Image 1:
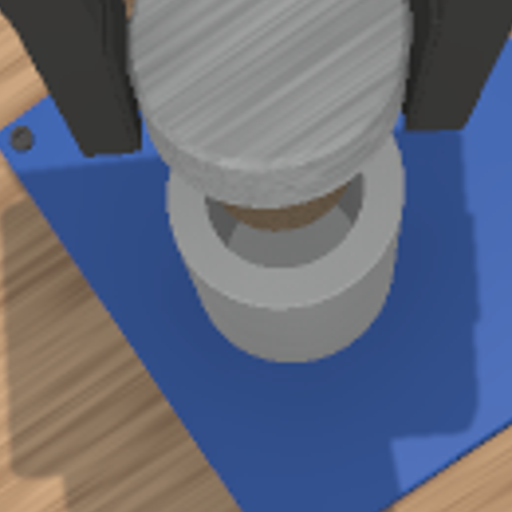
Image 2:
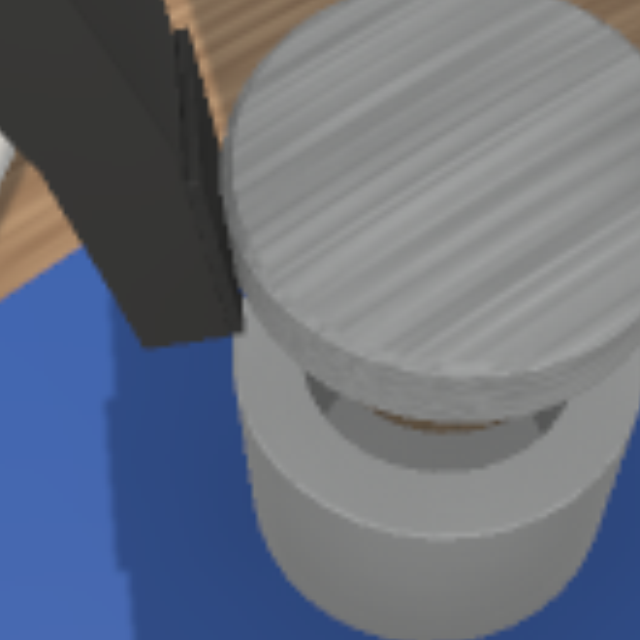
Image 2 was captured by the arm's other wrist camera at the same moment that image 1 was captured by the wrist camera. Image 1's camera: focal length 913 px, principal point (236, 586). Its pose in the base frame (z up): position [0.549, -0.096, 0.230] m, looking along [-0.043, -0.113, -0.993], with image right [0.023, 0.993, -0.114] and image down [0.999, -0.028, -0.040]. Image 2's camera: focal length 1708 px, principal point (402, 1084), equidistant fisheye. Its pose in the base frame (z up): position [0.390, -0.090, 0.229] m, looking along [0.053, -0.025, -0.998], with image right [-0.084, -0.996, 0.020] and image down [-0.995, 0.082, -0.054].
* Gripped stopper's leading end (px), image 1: (280, 162)
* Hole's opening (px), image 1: (283, 190)
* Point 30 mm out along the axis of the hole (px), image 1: (270, 92)
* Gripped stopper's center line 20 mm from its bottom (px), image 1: (271, 85)
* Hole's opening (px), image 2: (440, 347)
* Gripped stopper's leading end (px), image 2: (445, 318)
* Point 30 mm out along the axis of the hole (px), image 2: (454, 189)
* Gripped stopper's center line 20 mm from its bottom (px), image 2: (455, 223)
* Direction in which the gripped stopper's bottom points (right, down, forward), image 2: [-0.02, -0.01, 1.00]
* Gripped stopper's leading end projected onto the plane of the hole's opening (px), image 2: (441, 355)
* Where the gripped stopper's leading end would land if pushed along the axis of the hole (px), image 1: (283, 184)
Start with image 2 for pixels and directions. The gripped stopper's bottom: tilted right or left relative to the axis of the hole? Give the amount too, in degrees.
0.3 deg left
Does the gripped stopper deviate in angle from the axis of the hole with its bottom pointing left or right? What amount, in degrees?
0.3 deg left
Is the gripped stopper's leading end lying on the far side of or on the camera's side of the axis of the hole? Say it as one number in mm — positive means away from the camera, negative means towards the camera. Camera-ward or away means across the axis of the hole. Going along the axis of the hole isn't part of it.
-1
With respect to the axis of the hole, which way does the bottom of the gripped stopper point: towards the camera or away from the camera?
Away
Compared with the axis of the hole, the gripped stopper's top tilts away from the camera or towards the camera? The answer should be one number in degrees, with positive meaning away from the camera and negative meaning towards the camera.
-3.6
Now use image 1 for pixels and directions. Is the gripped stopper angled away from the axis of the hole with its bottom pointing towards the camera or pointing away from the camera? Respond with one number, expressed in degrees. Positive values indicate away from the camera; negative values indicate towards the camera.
-3.5
